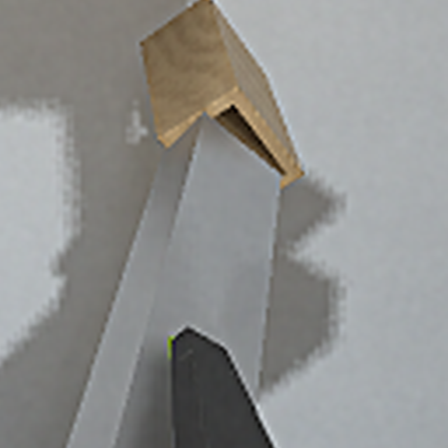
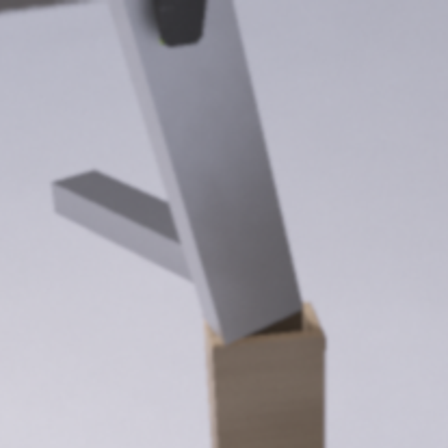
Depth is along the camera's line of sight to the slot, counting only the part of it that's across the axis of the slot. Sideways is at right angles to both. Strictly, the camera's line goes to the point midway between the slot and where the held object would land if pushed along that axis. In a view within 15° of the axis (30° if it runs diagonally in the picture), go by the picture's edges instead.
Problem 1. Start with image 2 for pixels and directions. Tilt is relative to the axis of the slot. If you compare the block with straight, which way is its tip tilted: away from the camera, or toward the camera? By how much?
Away from the camera, 10 degrees
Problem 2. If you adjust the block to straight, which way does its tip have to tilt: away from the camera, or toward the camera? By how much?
Toward the camera, 10 degrees
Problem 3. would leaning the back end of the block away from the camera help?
yes
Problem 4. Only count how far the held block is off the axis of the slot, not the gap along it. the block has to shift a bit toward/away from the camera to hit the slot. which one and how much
away, 1.6 mm
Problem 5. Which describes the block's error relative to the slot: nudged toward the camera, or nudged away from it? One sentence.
It's nudged toward the camera.
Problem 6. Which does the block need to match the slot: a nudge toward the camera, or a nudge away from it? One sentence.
It needs a nudge away from the camera.
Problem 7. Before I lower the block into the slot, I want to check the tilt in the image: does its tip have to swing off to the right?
No
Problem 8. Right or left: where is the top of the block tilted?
left
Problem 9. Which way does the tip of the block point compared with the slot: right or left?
Right
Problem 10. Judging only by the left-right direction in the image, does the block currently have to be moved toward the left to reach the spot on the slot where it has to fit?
No
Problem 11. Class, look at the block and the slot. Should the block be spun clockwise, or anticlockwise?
clockwise
